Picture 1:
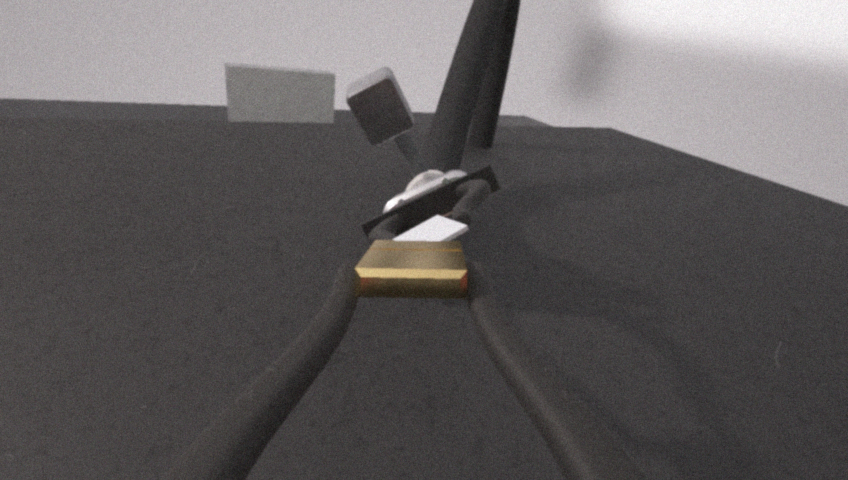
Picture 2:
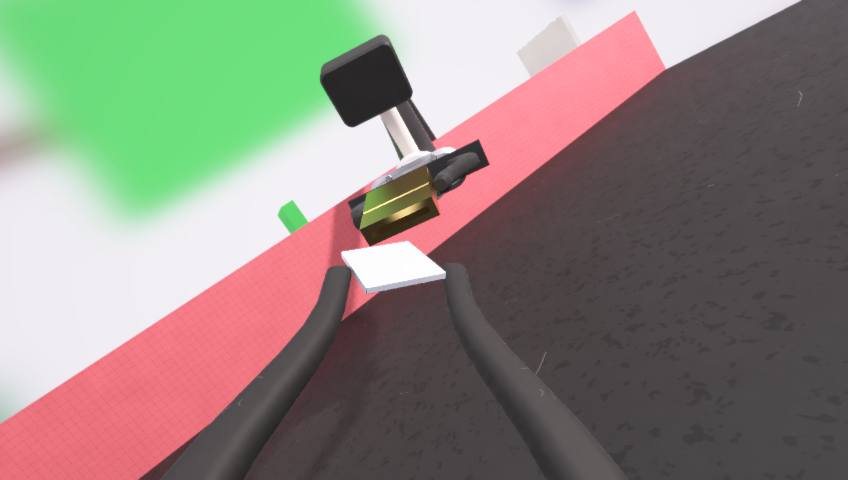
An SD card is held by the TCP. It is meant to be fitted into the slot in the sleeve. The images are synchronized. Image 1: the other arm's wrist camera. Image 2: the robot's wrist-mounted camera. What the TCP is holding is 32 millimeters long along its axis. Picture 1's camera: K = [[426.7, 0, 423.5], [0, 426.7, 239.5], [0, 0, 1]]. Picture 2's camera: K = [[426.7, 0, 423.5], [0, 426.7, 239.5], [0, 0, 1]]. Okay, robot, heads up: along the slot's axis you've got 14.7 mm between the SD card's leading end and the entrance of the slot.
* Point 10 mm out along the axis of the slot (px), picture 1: (418, 245)
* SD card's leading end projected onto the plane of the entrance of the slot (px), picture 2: (377, 230)
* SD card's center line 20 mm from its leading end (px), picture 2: (393, 268)
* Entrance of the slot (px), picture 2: (399, 222)
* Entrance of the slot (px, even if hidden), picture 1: (417, 251)
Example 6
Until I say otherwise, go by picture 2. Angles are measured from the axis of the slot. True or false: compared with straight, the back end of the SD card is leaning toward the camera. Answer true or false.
true
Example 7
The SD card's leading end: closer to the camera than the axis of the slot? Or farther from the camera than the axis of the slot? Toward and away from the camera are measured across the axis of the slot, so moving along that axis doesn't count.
Farther
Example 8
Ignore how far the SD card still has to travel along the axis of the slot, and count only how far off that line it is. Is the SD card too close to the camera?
No.
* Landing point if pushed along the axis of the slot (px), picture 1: (442, 250)
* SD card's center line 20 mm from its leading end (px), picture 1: (424, 233)
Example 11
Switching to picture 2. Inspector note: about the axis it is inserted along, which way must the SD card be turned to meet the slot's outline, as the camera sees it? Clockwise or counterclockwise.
counterclockwise
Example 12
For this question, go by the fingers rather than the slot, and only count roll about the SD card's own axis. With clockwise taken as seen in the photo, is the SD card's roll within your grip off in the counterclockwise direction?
Yes
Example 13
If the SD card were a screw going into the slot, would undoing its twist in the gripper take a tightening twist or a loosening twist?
It would take a tightening twist of 2 degrees.
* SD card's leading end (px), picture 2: (375, 249)
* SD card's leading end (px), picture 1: (442, 242)
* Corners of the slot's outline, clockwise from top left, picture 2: (369, 232), (427, 205), (430, 211), (372, 238)
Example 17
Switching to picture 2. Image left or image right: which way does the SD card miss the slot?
Image left
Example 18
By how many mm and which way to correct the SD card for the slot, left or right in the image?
8.1 mm right
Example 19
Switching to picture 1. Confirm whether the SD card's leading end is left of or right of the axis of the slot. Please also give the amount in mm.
9.0 mm right
